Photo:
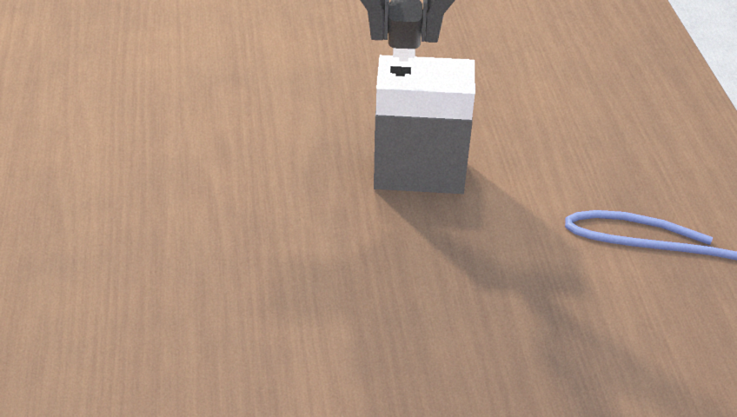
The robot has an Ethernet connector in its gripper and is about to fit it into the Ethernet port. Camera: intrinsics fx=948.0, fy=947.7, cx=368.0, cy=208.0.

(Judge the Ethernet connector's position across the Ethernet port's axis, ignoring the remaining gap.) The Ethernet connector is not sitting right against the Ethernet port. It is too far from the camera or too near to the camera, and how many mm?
Too near to the camera, by 3.4 mm.
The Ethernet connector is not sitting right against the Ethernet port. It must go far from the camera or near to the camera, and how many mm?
Far from the camera, by 3.4 mm.
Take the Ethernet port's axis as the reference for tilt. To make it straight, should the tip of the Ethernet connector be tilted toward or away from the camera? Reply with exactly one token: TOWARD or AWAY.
TOWARD
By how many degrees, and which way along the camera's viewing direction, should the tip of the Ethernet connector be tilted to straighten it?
21° toward the camera
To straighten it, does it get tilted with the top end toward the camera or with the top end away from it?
Top away
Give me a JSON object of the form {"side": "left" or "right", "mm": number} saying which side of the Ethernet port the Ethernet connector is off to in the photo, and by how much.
{"side": "right", "mm": 1.4}
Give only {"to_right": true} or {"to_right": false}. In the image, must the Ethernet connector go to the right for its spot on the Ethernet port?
{"to_right": false}
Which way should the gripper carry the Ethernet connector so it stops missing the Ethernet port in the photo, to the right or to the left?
It should carry it to the left.
